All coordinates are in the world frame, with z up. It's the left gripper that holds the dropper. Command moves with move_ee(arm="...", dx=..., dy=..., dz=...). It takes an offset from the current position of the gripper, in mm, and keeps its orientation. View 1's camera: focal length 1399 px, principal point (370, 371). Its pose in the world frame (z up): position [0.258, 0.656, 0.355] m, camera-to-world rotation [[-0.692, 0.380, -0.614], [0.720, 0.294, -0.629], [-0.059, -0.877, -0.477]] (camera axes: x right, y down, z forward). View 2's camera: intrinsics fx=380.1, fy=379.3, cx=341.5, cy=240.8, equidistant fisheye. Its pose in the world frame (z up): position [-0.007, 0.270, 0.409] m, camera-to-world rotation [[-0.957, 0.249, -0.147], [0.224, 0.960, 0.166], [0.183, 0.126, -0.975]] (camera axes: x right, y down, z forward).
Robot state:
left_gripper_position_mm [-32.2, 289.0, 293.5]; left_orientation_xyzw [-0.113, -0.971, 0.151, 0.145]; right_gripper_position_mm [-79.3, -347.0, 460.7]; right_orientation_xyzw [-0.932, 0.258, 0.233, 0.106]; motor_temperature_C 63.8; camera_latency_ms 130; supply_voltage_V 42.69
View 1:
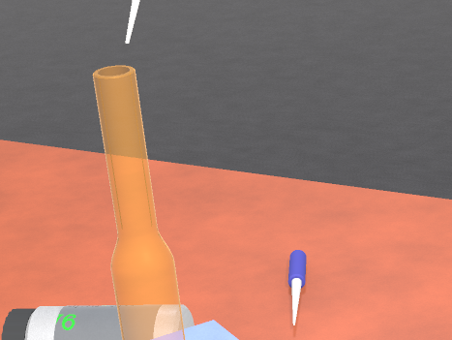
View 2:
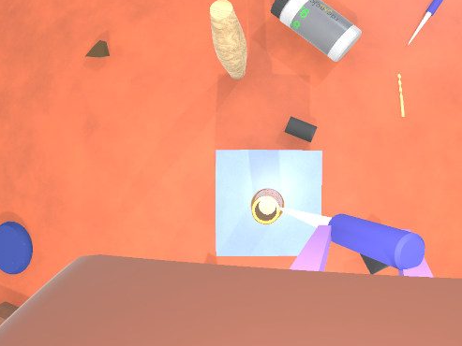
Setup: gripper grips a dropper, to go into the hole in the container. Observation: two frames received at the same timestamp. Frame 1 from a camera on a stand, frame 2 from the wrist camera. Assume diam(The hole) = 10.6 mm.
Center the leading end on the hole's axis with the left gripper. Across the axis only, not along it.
move_ee(arm="left", dx=6.4, dy=-0.5, dz=0.0)
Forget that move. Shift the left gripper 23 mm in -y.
move_ee(arm="left", dx=0.0, dy=-23.0, dz=0.0)
